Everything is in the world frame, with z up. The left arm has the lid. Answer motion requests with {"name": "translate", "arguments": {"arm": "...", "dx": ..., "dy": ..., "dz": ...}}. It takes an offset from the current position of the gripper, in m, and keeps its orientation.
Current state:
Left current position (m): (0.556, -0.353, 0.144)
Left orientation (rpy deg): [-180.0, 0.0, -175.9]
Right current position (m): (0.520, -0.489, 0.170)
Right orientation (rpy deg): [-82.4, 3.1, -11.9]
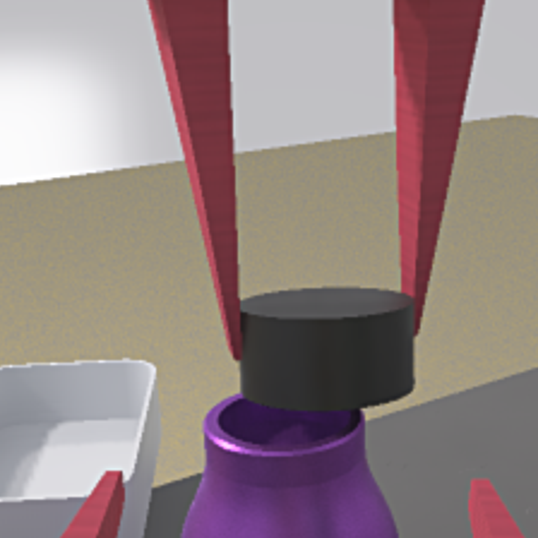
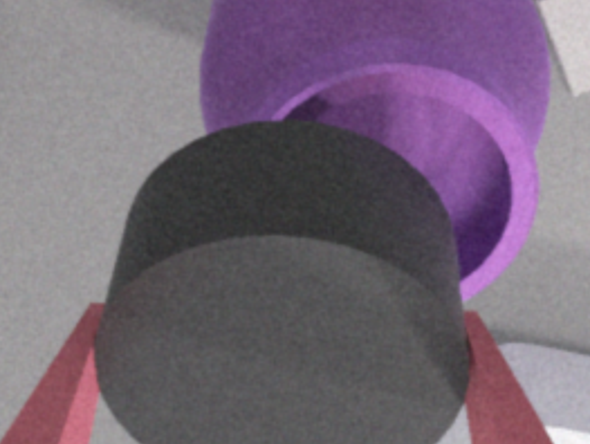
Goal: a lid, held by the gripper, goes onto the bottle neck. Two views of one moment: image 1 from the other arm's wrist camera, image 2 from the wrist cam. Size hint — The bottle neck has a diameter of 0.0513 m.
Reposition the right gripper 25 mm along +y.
{"name": "translate", "arguments": {"arm": "right", "dx": 0.000, "dy": 0.025, "dz": 0.000}}
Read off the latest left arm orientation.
[-180.0, 0.0, -175.9]
